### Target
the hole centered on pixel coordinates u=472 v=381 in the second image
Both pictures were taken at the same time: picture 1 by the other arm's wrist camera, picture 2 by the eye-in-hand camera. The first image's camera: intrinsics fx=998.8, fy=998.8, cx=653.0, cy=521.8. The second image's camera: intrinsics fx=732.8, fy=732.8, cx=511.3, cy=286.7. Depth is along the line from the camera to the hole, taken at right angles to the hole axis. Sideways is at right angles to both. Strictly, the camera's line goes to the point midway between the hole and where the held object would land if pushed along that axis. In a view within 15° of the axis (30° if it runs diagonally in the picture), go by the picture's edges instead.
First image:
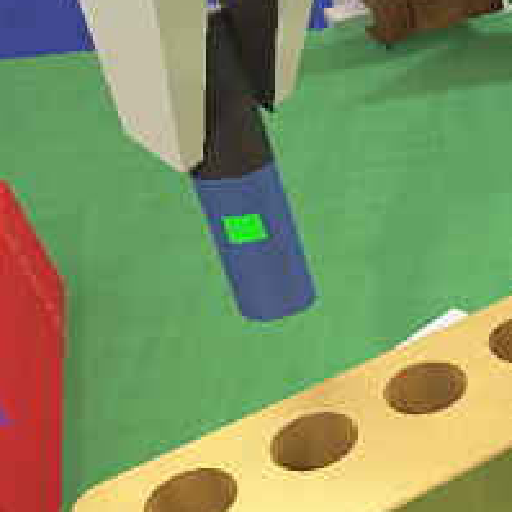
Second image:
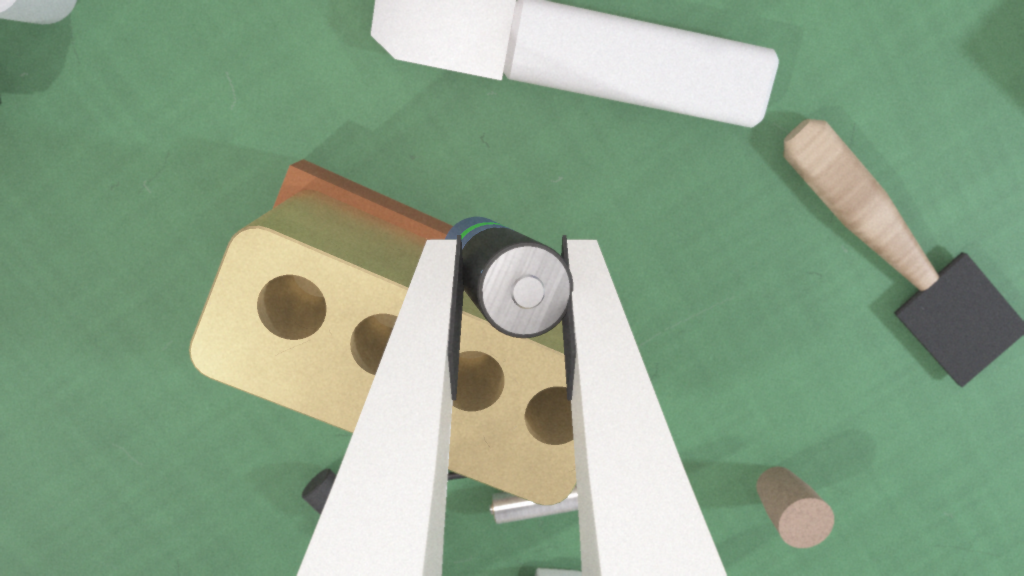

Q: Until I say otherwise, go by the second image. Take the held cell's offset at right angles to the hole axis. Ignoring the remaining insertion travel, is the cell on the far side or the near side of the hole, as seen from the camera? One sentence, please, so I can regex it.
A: It is on the near side.
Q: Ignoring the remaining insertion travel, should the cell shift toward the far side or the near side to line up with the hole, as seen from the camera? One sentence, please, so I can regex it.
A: It should shift toward the far side.
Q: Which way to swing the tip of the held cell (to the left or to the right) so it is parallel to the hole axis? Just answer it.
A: right
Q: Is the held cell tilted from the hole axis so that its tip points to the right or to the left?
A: left
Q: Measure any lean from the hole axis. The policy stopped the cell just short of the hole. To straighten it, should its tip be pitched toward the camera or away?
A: Its tip should be pitched toward the camera.
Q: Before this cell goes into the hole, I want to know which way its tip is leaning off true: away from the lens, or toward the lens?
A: Away from the lens
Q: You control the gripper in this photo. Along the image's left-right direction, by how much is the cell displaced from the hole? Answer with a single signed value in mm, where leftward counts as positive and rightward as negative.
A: -2.4 mm
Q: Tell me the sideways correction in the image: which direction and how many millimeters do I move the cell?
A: Left, 2.4 mm
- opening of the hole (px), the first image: (425, 387)
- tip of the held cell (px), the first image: (279, 304)
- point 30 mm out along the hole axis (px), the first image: (384, 241)
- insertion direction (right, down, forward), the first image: [0.05, 0.68, 0.73]
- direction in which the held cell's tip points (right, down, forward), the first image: [0.08, 0.78, 0.62]
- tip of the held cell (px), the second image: (476, 250)
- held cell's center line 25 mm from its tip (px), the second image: (496, 266)
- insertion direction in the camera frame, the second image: [-0.06, -0.26, 0.96]
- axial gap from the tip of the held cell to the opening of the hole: 8.0 mm
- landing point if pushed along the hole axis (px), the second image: (475, 242)
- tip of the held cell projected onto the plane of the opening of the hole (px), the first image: (292, 339)
